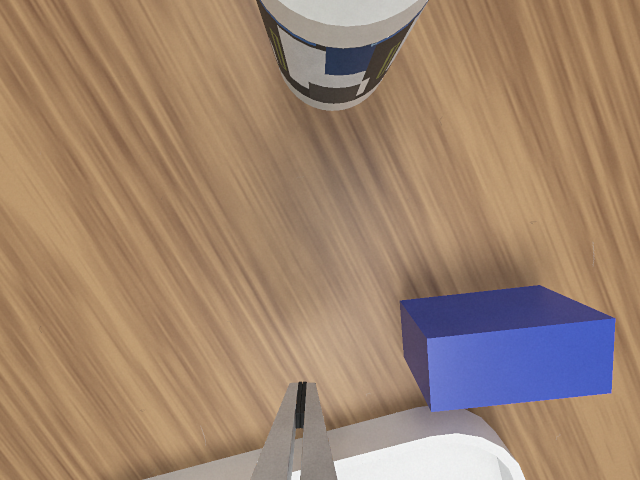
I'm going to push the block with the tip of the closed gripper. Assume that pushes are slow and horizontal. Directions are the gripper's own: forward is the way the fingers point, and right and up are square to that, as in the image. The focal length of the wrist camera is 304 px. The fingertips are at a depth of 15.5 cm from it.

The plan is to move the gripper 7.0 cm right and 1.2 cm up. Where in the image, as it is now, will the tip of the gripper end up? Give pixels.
(440, 363)

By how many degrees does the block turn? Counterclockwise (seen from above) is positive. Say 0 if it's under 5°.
0
